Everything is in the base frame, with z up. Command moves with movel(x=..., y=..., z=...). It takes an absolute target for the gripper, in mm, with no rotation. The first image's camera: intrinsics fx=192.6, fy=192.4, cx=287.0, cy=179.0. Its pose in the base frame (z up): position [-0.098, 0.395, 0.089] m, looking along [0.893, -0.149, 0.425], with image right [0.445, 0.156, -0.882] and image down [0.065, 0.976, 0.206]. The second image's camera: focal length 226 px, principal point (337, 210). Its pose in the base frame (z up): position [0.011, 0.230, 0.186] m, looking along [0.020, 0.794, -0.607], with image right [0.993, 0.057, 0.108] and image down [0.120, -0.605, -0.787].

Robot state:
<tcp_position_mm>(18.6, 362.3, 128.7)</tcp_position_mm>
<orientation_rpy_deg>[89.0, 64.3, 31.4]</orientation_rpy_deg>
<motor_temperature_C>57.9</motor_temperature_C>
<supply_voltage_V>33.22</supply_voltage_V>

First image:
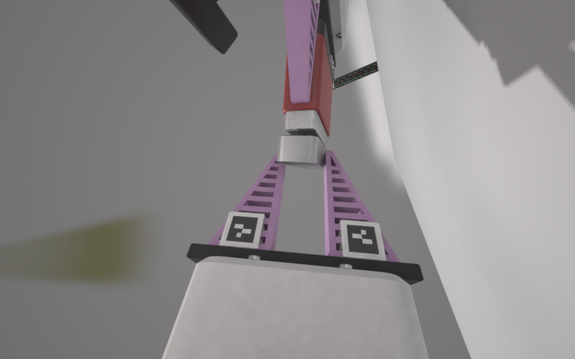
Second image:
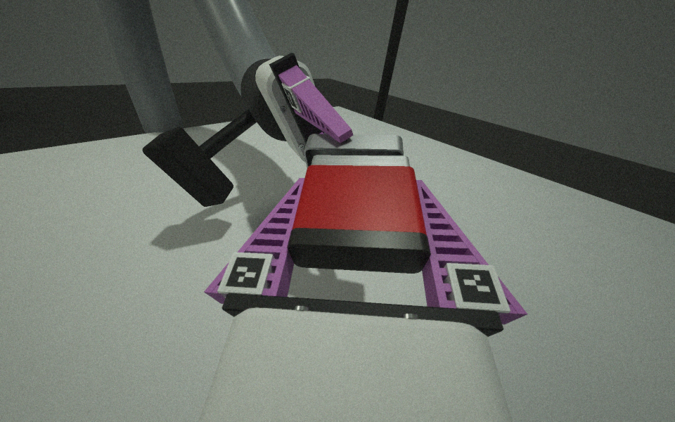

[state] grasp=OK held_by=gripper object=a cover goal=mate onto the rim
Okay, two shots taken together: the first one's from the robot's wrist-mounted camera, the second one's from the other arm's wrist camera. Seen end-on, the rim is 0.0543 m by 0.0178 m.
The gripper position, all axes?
(18.6, 362.3, 128.7)

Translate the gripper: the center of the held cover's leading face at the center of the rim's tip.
movel(x=22.9, y=358.0, z=128.7)

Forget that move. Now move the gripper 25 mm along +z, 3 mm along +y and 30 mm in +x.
movel(x=48.6, y=365.3, z=153.7)
